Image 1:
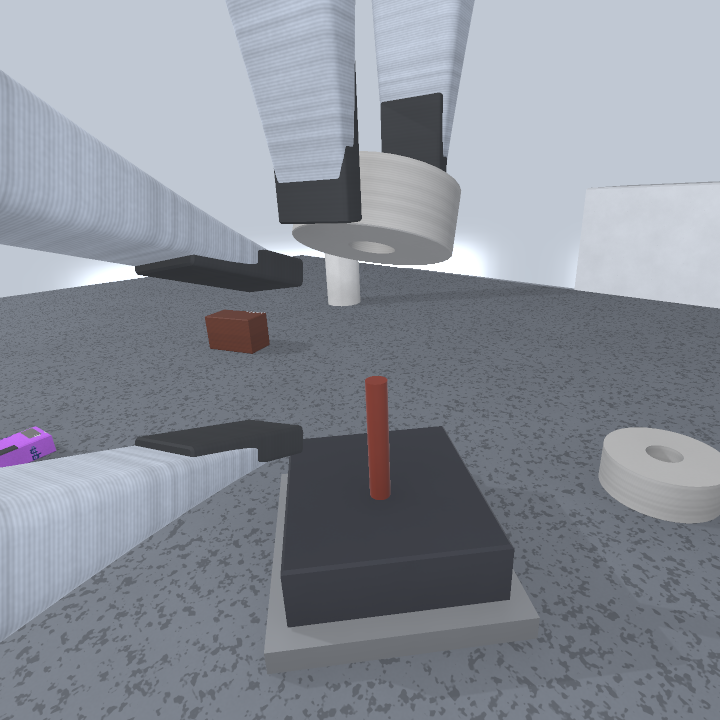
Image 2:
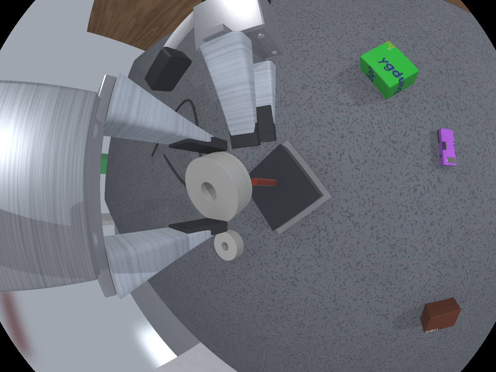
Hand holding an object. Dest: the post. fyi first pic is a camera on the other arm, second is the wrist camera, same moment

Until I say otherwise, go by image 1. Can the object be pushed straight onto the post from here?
Not yet. Tilt the object's back end 10.0° left and 19.0° toward the camera, pivoting on its leading end. Then slide it straight on.
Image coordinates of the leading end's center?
(371, 247)
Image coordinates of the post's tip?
(376, 380)
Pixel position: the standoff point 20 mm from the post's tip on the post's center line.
(373, 317)
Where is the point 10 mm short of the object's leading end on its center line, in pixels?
(376, 212)
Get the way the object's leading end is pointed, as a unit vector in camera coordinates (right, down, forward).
[-0.14, 0.99, 0.02]
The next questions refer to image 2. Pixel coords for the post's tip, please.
(253, 181)
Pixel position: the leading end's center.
(224, 182)
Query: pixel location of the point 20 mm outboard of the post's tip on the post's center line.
(240, 181)
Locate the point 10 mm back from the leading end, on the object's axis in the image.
(215, 187)
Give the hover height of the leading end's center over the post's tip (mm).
40.1
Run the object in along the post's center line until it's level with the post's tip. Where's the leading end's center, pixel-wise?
(254, 183)
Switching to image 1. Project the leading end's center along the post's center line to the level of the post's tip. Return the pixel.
(376, 378)
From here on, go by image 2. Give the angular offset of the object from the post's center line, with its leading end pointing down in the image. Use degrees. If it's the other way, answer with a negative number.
-21.3
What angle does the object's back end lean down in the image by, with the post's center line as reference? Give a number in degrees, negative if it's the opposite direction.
21.3
